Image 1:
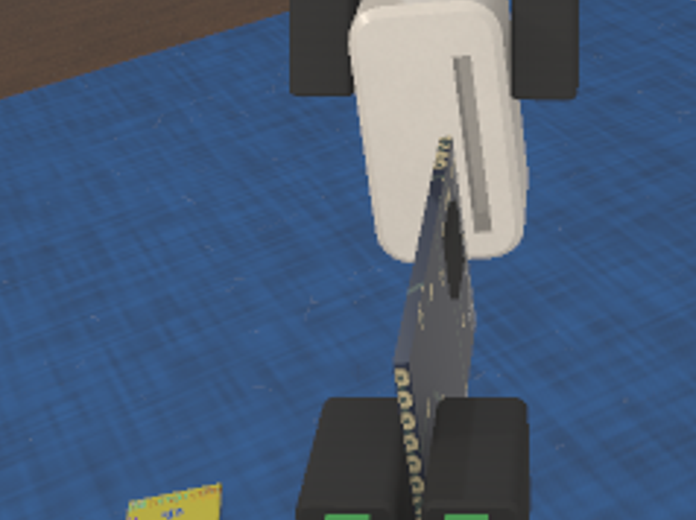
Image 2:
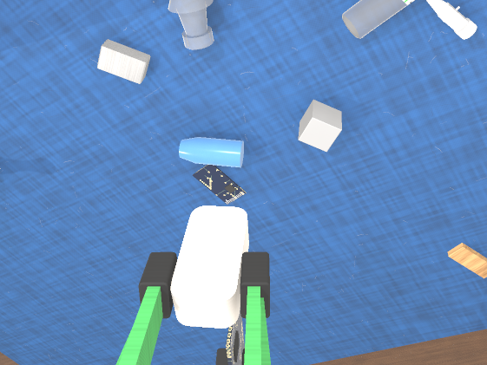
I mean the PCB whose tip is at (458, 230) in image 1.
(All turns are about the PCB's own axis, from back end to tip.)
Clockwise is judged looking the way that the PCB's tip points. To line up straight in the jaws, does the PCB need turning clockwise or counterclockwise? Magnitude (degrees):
Clockwise, 4°
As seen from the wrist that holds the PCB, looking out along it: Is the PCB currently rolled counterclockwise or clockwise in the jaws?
Counterclockwise
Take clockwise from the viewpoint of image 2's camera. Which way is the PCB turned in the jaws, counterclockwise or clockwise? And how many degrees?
Clockwise, 4°
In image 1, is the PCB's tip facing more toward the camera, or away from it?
Away
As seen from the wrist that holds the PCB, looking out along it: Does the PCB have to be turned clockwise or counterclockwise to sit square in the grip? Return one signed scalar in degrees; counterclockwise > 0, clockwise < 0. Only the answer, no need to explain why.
-4
